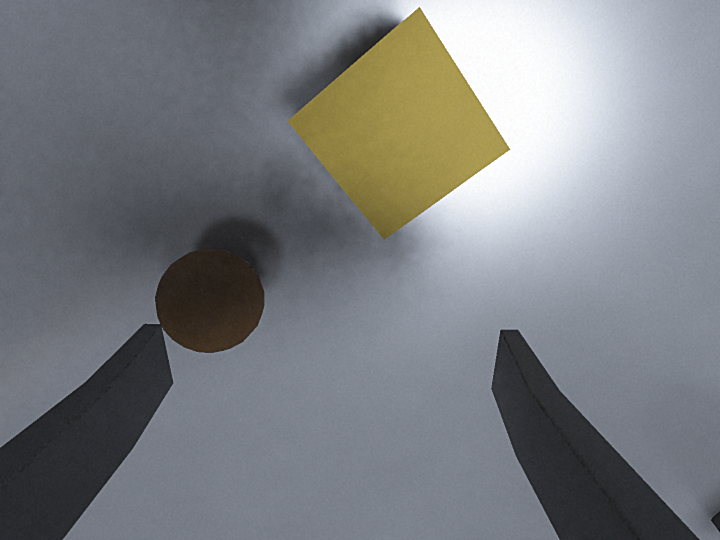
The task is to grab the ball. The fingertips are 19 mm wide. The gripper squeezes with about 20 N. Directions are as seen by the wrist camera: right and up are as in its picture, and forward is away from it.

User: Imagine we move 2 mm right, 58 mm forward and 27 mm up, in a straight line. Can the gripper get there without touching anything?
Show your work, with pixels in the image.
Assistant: Path of the gripper's tip: (330, 357) to (343, 261)
Height above the table: 75 mm to 12 mm
After 37 mm, a finger hits the ball at (202, 315).
Answer: No
